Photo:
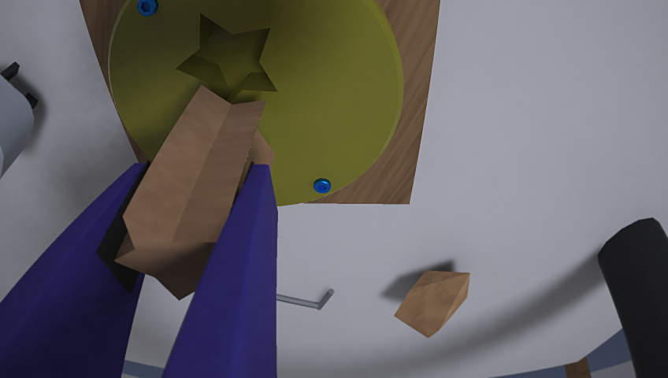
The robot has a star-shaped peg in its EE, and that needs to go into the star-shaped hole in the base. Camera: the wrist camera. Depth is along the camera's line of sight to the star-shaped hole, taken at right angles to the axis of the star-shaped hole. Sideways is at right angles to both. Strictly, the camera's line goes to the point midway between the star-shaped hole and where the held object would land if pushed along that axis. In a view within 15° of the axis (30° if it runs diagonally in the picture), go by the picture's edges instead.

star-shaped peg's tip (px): (228, 129)
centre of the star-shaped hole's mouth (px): (227, 63)
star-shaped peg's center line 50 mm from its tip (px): (174, 267)
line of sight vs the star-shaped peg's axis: 39°
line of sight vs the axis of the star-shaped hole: 30°
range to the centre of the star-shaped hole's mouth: 11.3 cm
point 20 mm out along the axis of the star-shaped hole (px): (206, 96)
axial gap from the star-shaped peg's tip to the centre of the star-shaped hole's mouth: 11.5 mm
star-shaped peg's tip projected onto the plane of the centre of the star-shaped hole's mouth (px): (237, 109)
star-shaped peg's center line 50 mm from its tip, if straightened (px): (174, 268)

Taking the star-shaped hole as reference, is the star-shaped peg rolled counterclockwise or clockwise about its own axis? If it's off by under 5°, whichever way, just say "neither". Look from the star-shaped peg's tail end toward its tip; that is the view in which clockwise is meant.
neither

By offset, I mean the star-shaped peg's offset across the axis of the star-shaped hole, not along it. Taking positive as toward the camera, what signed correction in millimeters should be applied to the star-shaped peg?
+13.7 mm
